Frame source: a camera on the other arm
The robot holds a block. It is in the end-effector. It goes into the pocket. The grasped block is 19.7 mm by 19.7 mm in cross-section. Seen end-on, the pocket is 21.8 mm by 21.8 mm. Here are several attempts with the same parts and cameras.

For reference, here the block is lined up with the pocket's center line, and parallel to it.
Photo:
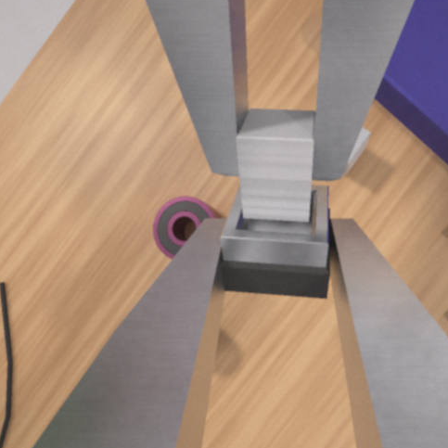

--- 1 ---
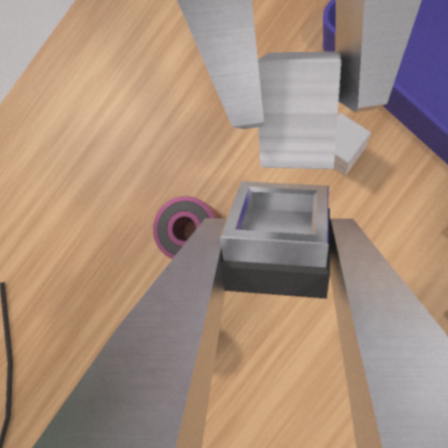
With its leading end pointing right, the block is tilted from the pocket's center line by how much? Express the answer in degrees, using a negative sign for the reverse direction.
+1
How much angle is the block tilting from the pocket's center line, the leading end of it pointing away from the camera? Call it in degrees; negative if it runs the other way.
-8
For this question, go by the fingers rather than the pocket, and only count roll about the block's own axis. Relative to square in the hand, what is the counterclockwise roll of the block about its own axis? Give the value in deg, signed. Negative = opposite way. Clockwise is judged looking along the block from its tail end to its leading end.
-20

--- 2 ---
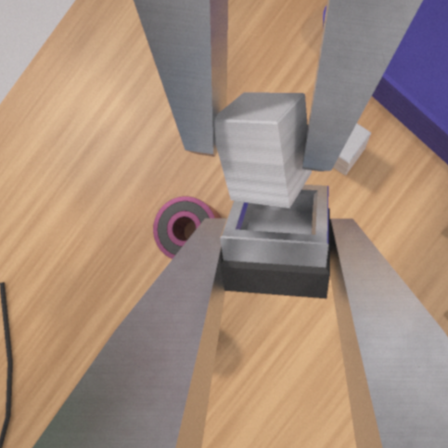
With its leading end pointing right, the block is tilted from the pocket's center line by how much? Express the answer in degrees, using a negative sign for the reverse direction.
+7
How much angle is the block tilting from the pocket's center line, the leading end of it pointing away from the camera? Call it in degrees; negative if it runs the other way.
0
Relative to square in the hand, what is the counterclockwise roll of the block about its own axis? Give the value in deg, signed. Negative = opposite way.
-17

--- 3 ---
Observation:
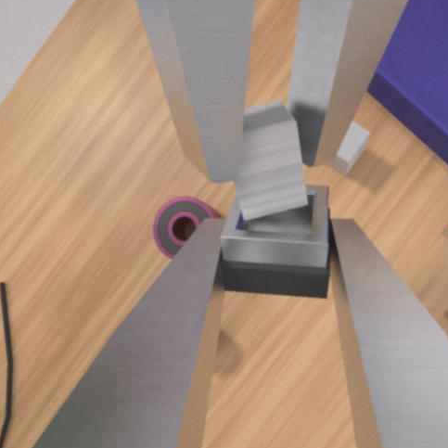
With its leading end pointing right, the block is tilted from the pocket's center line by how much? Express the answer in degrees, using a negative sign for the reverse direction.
+9
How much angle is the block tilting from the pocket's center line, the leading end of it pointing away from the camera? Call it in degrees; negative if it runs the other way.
-3
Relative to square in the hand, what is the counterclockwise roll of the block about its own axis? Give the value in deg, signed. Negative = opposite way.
-25

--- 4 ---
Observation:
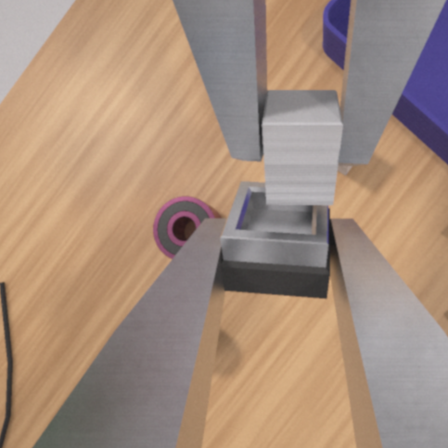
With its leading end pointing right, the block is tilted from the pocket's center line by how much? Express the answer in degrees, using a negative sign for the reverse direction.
0
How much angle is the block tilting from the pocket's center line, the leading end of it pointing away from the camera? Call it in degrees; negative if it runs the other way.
+5
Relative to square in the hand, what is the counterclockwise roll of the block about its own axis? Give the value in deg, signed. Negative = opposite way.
+4

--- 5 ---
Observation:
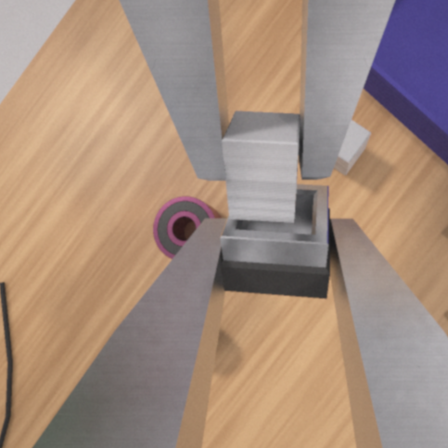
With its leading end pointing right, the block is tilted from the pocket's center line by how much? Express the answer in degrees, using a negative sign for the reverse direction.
-1
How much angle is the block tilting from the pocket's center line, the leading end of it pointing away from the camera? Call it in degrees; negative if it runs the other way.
0
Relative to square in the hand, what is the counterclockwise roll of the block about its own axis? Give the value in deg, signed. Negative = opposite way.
-5

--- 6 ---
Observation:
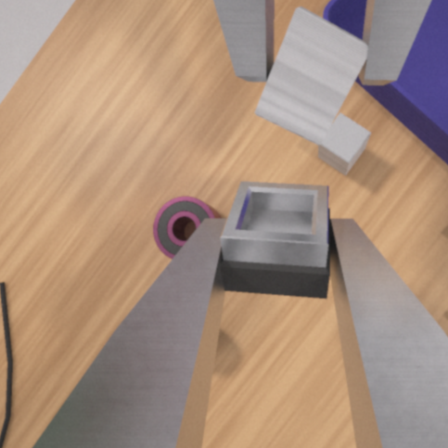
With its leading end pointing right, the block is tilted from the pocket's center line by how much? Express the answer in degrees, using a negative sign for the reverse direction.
-25
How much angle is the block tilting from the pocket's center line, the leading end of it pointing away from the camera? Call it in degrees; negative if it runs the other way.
-5
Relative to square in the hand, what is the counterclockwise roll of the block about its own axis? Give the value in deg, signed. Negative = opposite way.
+2

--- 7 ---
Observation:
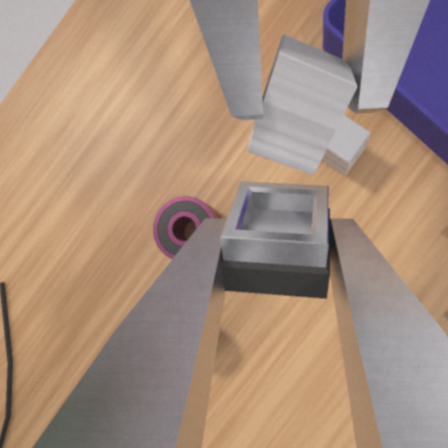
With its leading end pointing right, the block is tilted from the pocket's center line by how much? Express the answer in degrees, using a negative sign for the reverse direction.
-20
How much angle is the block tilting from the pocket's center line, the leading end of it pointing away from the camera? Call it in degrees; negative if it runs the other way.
+1
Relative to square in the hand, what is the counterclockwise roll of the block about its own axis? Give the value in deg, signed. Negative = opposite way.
-11
